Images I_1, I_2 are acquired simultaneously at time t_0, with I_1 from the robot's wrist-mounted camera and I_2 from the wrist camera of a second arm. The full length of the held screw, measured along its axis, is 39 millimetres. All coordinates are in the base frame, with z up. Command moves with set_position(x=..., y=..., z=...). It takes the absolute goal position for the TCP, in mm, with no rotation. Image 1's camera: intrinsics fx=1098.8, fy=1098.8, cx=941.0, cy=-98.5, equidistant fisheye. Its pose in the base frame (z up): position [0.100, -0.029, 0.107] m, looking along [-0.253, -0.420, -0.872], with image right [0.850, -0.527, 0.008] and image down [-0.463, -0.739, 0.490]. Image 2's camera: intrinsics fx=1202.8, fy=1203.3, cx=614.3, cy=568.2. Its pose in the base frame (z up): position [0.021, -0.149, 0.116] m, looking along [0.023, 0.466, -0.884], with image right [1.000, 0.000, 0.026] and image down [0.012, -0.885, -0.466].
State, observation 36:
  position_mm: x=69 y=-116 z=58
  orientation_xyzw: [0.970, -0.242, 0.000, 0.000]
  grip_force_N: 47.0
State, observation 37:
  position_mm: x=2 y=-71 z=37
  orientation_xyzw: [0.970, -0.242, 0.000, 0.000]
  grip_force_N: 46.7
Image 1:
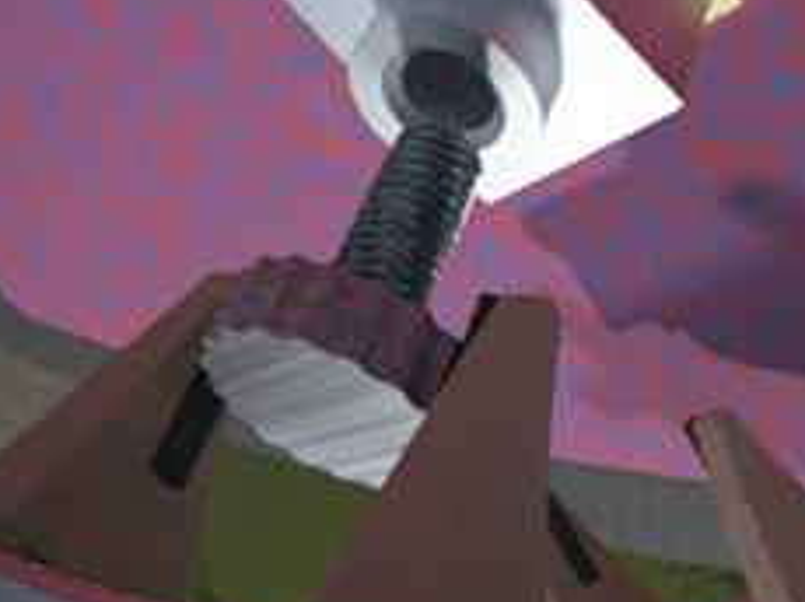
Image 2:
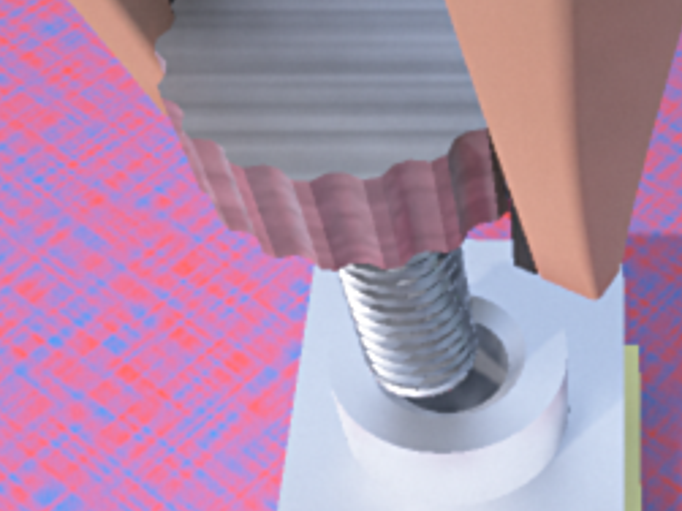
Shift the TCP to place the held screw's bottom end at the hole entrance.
set_position(x=4, y=-67, z=32)

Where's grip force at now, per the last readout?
46.7 N

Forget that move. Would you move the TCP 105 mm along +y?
set_position(x=2, y=34, z=37)

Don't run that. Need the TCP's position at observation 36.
x=69 y=-116 z=58
